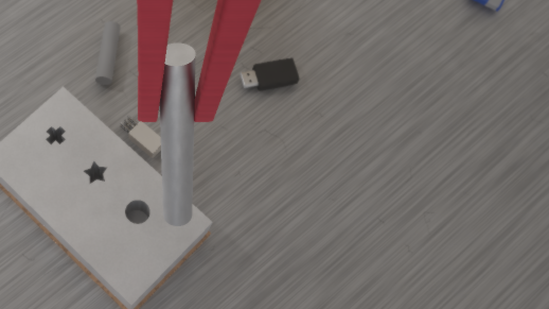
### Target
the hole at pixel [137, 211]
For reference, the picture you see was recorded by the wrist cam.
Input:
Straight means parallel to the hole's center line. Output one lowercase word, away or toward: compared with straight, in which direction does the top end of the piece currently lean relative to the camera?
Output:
away

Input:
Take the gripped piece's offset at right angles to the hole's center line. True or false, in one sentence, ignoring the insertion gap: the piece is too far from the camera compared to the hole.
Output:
False, it is not too far from the camera.

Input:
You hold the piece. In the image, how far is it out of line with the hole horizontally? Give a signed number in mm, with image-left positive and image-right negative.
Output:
-15 mm

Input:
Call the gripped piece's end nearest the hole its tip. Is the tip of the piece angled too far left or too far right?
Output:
Too far right

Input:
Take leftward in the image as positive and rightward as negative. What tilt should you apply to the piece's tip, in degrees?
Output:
8°

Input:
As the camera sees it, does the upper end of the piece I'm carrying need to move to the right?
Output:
Yes
